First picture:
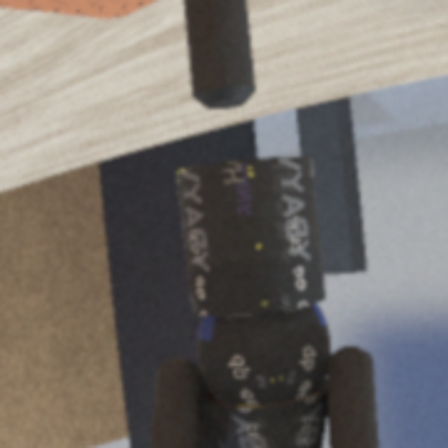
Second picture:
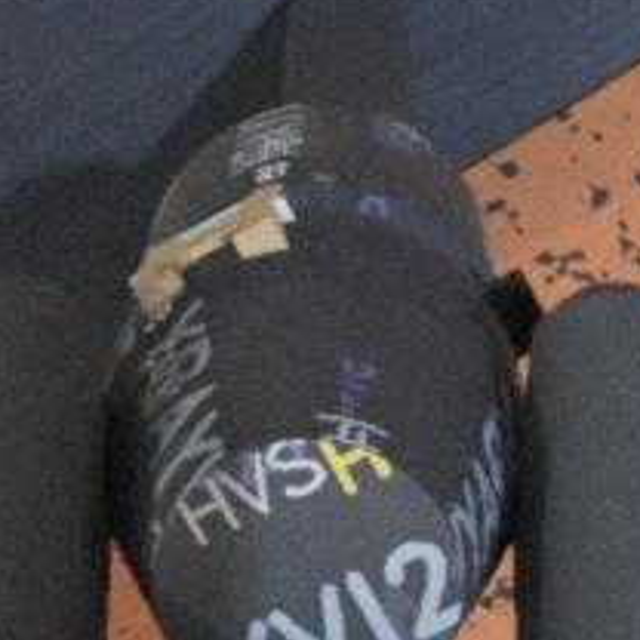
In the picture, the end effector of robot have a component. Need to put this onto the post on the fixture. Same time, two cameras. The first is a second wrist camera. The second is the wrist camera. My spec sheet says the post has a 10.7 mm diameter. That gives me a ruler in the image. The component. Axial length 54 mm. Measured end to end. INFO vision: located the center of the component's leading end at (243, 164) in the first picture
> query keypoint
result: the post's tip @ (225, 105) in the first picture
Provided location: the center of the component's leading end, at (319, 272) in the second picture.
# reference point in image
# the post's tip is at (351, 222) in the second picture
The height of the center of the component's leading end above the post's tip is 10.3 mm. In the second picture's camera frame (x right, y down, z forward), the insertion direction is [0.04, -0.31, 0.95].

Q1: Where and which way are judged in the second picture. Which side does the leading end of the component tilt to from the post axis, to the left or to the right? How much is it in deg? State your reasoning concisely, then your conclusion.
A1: Leading end at (319, 272)
50 mm back along its center line: (308, 552)
If it were straight, that would be at (313, 609)
The difference has a component of 4.6 px to the left
At about 21.94 px/mm, that's 4.6 / 21.94 = 0.2 mm
Its back end leans asin(0.2 / 50) = 0° that way
Final answer: 0°
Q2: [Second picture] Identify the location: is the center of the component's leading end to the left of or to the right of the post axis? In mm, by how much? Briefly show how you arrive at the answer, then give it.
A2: Leading end at (319, 272), post at (351, 222)
Gap along the axis ≈ 10.3 mm
Pushed straight on, it lands at (320, 225)
Its miss has a component of 31.4 px to the left
Scale that way ≈ 14.81 px/mm
Offset = 31.4 / 14.81 = 2.1 mm
Final answer: left, 2.1 mm
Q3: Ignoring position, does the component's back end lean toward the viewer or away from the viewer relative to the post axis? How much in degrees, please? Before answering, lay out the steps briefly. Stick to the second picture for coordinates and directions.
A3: Leading end at (319, 272)
50 mm back along its center line: (308, 552)
If it were straight, that would be at (313, 609)
The difference has a component of 56.4 px toward the viewer
At about 20.07 px/mm, that's 56.4 / 20.07 = 2.8 mm
Its back end leans asin(2.8 / 50) = 3° that way, so its leading end points away from the viewer
Final answer: toward, 3°
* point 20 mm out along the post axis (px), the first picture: (237, 225)
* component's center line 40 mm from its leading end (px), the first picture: (270, 403)
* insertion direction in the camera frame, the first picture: [-0.10, -0.99, -0.12]
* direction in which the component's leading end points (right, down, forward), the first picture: [-0.11, -0.98, -0.17]
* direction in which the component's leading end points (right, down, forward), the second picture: [0.04, -0.25, 0.97]
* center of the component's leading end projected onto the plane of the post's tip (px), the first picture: (237, 103)
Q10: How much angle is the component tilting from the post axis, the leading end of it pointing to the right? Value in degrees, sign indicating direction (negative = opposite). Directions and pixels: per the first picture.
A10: -1
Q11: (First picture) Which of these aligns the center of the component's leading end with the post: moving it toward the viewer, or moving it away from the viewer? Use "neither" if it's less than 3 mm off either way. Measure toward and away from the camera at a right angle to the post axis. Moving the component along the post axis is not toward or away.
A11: neither
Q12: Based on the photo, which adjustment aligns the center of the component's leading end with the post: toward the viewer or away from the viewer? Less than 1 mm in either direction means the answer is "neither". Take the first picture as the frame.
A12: neither
